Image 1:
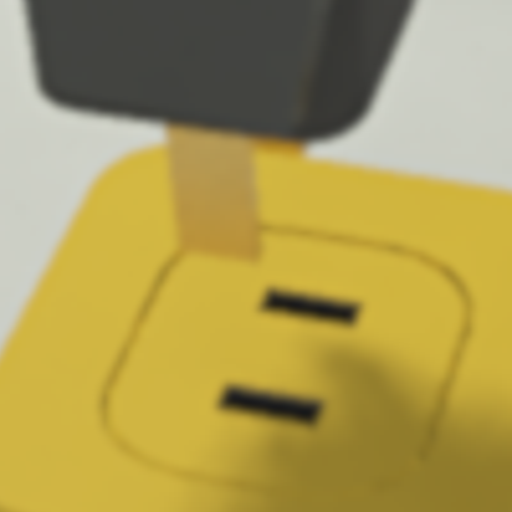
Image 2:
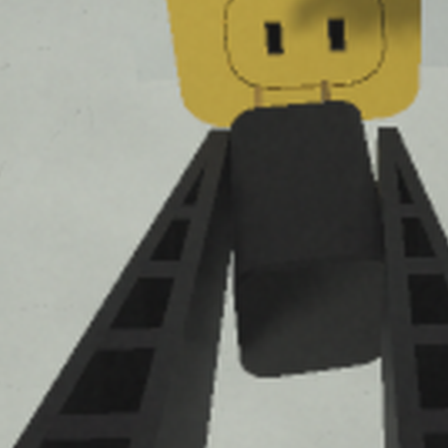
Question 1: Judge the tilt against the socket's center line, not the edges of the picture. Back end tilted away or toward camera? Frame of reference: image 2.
away

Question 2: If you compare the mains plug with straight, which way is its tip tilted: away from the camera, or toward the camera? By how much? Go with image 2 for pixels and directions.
Toward the camera, 3 degrees

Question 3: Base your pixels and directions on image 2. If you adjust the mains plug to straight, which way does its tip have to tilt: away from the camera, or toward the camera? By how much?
Away from the camera, 3 degrees

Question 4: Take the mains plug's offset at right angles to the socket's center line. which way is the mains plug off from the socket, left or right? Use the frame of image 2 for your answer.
left

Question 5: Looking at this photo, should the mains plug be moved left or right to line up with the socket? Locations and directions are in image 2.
It should be moved right.

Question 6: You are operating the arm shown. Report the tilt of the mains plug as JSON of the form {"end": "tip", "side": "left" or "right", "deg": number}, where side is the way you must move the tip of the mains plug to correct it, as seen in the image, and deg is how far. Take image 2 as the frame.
{"end": "tip", "side": "right", "deg": 6}

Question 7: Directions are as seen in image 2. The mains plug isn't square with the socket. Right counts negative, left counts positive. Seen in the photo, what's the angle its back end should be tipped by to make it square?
6°

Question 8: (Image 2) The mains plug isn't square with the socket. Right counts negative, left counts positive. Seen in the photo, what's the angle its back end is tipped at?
-6°

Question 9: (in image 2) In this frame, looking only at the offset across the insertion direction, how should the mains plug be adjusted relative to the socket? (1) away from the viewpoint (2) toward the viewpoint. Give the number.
2

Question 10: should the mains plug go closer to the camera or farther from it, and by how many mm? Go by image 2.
closer to the camera, 5 mm
